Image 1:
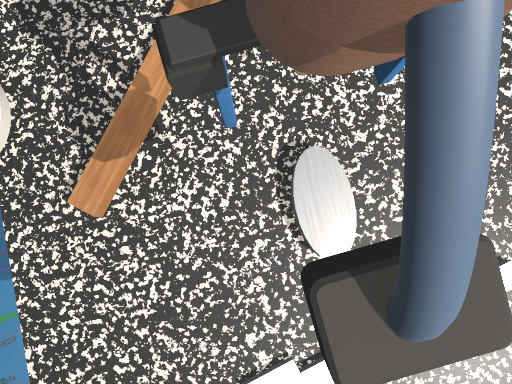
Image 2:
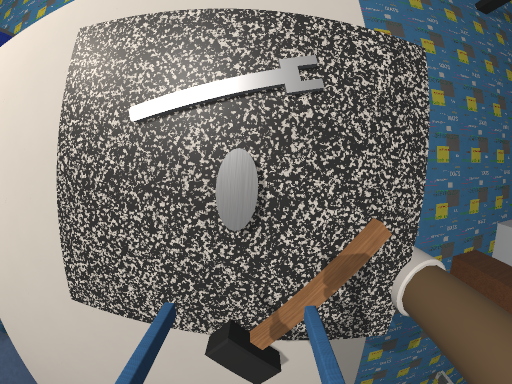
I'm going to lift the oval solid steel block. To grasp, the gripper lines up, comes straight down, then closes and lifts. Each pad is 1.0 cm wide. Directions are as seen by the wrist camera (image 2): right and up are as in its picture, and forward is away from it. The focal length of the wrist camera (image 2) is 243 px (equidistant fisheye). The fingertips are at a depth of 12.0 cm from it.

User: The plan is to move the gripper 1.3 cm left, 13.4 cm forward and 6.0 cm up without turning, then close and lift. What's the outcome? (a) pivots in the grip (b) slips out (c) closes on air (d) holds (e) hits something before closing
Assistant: d

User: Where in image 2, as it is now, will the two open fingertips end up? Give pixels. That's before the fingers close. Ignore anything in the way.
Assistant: [201, 197] and [269, 197]

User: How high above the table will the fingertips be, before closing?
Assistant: 0.9 cm

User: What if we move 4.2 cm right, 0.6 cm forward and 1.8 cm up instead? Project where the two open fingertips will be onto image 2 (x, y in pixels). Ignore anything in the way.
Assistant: [251, 280] and [372, 274]

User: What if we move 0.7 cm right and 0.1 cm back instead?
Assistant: [187, 311] and [316, 312]

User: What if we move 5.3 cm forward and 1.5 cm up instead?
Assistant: [196, 260] and [291, 261]

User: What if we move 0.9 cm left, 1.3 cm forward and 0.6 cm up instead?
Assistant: [167, 290] and [285, 294]

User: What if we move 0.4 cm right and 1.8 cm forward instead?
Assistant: [190, 297] and [304, 298]

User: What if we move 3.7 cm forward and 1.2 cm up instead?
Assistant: [190, 269] and [294, 271]

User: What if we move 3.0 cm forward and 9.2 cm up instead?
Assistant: [186, 152] and [297, 151]
